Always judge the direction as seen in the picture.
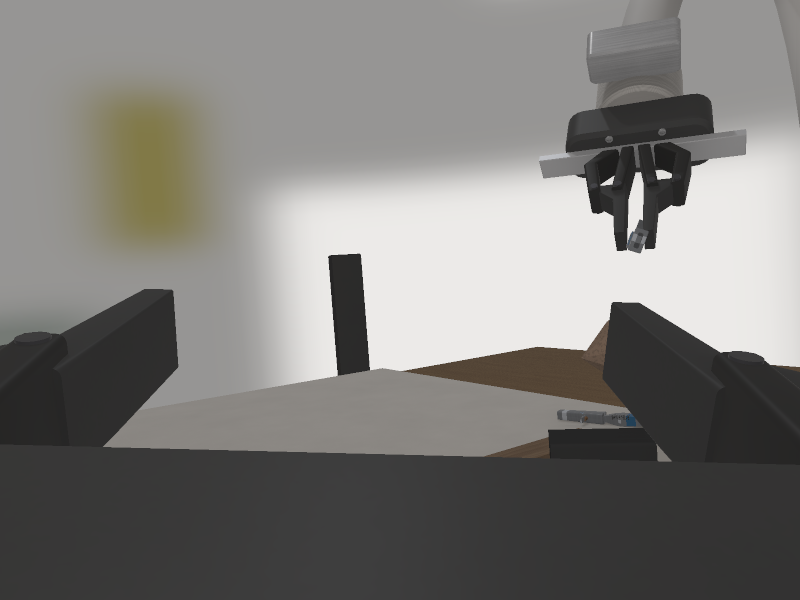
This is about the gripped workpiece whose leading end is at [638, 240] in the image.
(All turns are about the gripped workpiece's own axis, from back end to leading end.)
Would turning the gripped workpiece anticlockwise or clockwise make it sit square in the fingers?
Anticlockwise
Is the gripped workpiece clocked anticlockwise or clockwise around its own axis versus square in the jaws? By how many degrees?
22 degrees clockwise
